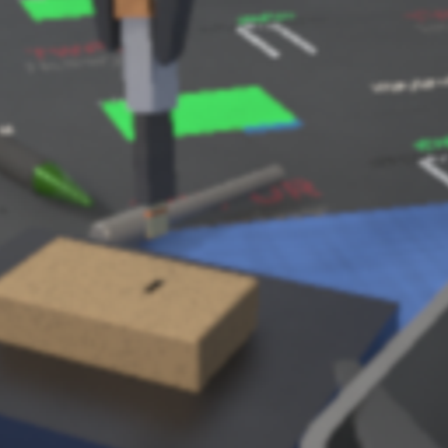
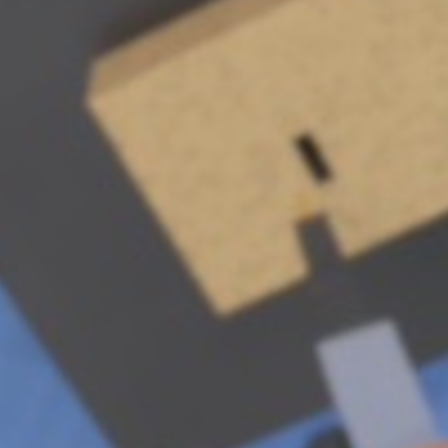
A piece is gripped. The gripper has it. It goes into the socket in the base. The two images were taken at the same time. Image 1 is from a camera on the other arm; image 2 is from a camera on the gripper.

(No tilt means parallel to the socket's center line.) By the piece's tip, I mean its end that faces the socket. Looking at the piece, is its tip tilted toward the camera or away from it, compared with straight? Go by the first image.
toward

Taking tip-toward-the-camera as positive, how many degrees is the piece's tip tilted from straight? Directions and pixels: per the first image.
10.8 degrees

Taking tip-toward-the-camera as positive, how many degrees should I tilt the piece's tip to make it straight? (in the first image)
-10.8 degrees

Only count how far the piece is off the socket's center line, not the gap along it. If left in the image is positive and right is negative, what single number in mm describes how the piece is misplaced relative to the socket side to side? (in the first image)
-1 mm

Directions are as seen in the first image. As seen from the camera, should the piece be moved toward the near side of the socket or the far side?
far

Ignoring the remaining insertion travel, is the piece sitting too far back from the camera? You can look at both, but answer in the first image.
No.
